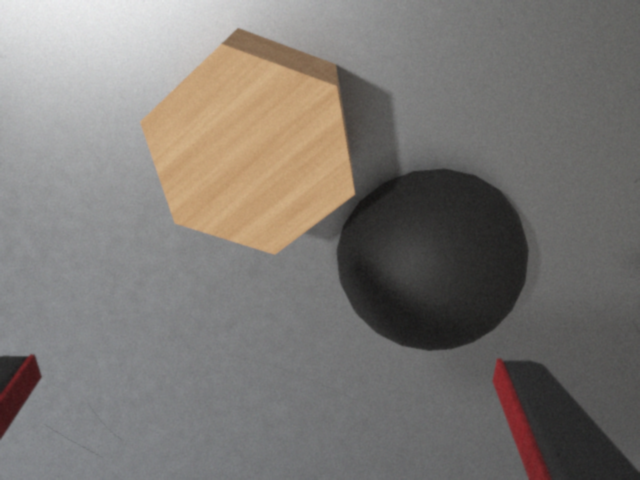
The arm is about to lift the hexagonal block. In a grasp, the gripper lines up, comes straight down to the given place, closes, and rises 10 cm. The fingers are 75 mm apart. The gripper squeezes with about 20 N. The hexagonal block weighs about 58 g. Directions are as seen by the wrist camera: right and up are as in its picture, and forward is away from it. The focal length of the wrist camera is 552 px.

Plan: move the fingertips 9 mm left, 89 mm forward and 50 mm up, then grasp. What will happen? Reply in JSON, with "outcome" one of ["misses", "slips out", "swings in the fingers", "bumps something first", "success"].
{"outcome": "success"}

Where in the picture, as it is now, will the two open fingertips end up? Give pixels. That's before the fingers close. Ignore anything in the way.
(149, 149) and (379, 150)

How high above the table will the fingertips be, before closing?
19 mm
